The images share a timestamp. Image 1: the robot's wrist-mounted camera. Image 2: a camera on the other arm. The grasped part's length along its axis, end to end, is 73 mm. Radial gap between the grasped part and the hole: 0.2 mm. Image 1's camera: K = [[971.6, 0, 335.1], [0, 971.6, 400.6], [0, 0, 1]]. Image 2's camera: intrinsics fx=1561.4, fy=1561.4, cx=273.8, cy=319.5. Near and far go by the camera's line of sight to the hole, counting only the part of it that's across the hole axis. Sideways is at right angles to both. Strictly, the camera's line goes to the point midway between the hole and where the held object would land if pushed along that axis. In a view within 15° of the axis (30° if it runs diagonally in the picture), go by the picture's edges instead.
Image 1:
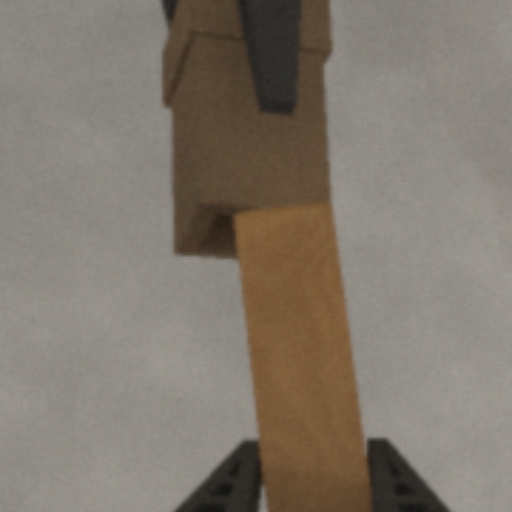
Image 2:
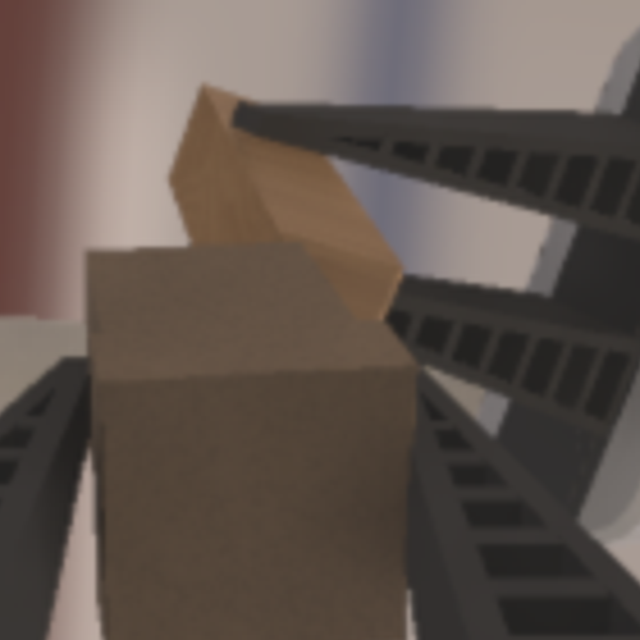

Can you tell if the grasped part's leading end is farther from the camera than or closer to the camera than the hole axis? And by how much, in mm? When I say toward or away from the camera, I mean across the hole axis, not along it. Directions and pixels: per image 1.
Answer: Closer, 15 mm
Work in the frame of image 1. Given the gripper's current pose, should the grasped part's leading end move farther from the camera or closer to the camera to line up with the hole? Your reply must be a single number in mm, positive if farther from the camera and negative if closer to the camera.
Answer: 15
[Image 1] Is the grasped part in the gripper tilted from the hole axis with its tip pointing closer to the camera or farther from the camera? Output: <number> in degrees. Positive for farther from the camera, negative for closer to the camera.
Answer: -1.0
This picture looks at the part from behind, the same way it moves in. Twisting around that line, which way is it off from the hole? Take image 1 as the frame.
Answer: Counterclockwise.
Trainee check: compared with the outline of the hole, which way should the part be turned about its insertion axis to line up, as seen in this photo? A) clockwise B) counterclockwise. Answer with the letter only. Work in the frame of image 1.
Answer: A
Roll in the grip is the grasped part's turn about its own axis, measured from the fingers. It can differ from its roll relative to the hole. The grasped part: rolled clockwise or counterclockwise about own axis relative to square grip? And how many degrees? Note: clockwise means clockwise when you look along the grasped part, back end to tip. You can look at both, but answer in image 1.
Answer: Clockwise, 0.1 deg
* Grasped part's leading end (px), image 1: (284, 224)
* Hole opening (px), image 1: (250, 236)
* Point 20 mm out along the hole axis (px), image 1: (253, 334)
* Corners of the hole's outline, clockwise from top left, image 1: (216, 213), (306, 222), (280, 256), (197, 249)
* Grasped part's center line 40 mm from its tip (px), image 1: (311, 443)
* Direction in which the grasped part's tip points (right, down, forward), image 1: [-0.13, -0.97, 0.22]
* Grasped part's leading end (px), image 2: (319, 314)
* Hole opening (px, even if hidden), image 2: (193, 347)
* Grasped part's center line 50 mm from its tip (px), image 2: (254, 188)
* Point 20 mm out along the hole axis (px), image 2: (173, 296)
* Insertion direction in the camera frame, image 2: [0.18, 0.31, -0.93]
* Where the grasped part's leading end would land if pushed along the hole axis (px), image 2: (326, 325)
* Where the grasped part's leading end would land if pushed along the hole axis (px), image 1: (283, 202)
